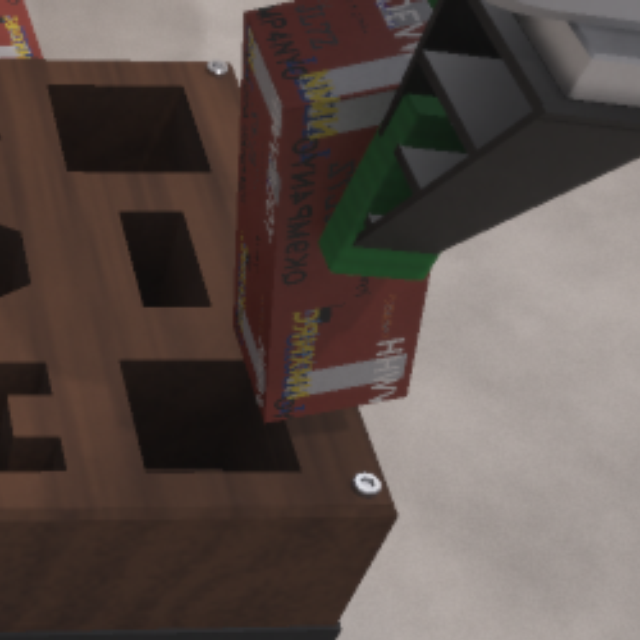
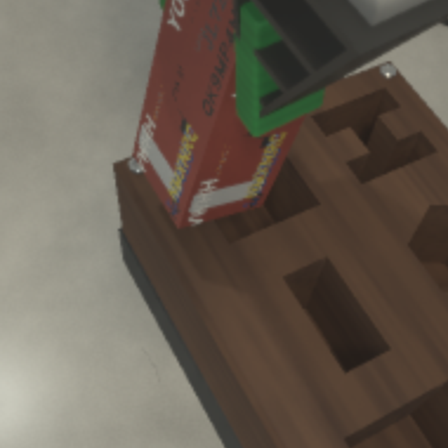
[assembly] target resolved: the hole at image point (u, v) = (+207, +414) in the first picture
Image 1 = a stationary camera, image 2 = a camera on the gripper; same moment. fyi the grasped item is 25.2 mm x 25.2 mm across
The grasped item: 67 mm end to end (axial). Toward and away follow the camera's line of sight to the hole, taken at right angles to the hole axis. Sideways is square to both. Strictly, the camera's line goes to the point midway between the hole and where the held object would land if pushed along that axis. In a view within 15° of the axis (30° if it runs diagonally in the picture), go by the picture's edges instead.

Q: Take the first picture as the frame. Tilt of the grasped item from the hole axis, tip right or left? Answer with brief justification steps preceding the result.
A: Tip at (316, 361)
50 mm back along its center line: (340, 135)
If it were straight, that would be at (419, 125)
The difference has a component of 70.1 px left
At about 6.61 px/mm, that's 70.1 / 6.61 = 10.6 mm
Its top leans asin(10.6 / 50) = 12° that way, so its tip points right
Final answer: right
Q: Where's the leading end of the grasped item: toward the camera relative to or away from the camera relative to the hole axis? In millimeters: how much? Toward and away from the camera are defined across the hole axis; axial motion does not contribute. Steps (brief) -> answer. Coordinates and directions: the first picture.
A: The first picture: tip at (316, 361), hole at (207, 414)
The second picture: tip at (197, 181), hole at (249, 184)
Let g be the gap along the axis, d the offset away from the first picture's camera, and s the offset to the right in the first picture
s ≈ 15.0 mm
In the first picture it looks 15.1 mm out along the axis: 0.73 g + 0.68 d - 0.03 s = 15.1
In the second picture it looks -1.5 mm out along the axis: 0.61 g - 0.78 d - 0.13 s = -1.5
Solving: g = 12.6 mm, d = 9.3 mm
Final answer: away, 9.3 mm
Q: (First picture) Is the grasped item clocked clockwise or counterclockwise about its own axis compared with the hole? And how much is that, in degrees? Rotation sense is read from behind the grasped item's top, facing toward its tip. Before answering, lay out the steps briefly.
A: Across its tip, its midline runs from (248, 374) to (386, 348)
Matched to the hole, that would run from (248, 373) to (386, 349)
So it's rolled about 1° counterclockwise
Final answer: counterclockwise, 1 degree
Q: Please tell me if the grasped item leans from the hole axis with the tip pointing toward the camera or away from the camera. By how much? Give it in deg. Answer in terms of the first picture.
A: away, 7 degrees
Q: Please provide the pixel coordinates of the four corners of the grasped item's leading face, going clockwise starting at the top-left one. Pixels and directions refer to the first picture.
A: (232, 327), (367, 301), (406, 398), (264, 424)
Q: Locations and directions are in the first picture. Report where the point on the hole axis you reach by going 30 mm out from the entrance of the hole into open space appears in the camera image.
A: (251, 292)
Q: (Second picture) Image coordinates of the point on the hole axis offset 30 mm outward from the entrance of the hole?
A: (262, 108)
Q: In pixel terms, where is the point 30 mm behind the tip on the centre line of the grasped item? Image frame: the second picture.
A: (230, 86)
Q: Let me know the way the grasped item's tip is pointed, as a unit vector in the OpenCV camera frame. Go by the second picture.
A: [-0.29, 0.53, 0.80]
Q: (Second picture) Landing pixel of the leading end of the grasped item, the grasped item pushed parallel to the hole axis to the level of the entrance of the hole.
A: (196, 209)
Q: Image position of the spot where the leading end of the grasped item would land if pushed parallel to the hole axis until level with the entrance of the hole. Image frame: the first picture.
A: (295, 409)
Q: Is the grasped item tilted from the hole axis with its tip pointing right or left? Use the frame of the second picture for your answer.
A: left
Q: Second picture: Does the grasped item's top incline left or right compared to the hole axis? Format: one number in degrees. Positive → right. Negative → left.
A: 11
